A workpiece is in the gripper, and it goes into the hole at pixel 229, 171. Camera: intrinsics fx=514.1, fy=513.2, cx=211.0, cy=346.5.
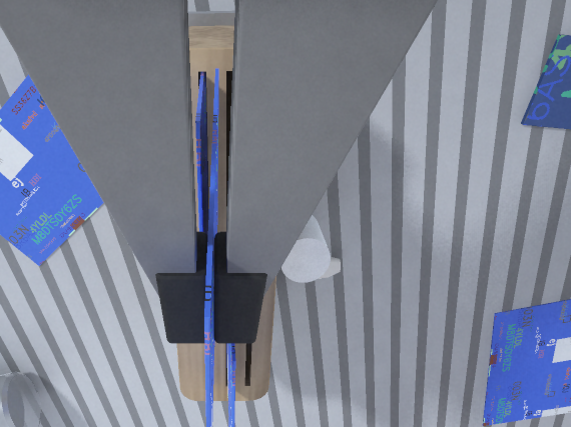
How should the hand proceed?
Swing the workpiece's tail end 2.1° to the right and 13.4° toward the viewer, pivoting on its tip. Move the workpiece 4 mm to the right and 4 mm away from the viewer. Then guide it straight in.
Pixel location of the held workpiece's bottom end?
(216, 164)
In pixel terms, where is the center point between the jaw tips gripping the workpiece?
(211, 323)
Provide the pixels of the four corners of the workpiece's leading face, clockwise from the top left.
(215, 73), (219, 73), (217, 234), (214, 234)
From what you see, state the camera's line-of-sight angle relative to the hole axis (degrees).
18.3°
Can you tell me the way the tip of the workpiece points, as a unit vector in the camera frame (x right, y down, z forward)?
[0.02, -0.77, 0.63]
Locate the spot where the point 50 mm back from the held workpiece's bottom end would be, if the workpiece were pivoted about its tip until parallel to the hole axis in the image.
(217, 238)
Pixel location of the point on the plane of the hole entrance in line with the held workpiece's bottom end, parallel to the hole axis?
(216, 157)
